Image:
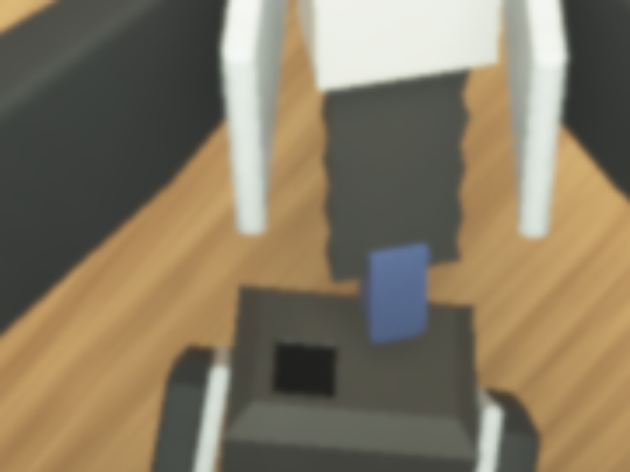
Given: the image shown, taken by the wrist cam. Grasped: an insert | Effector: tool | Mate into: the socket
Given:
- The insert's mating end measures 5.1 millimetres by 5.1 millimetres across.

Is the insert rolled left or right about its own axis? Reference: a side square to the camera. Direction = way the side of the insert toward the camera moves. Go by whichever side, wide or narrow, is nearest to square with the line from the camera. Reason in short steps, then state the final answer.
Across its leading end, its midline runs from [376, 330] to [408, 324]
Square to the camera, that would run from [375, 326] to [408, 327]
So it's rolled about 13° right
Final answer: Right
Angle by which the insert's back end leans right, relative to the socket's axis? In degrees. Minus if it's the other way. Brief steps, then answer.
Leading end at [392, 327]
30 mm back along its center line: [394, 88]
If it were straight, that would be at [438, 93]
The difference has a component of 44.5 px left
At about 12.42 px/mm, that's 44.5 / 12.42 = 3.6 mm
Its back end leans asin(3.6 / 30) = 7° that way, so its leading end points right
Final answer: -7
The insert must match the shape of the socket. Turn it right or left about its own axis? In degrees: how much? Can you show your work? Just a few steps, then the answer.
Across its leading end, its midline runs from [376, 330] to [408, 324]
Matched to the socket, that would run from [375, 326] to [408, 327]
So it's rolled about 13° right
Final answer: Left, 13°
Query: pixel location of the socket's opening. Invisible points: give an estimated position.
[304, 367]
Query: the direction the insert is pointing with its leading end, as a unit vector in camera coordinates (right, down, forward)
[0.00, 0.82, 0.57]
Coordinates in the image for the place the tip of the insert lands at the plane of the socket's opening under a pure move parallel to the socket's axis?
[381, 379]
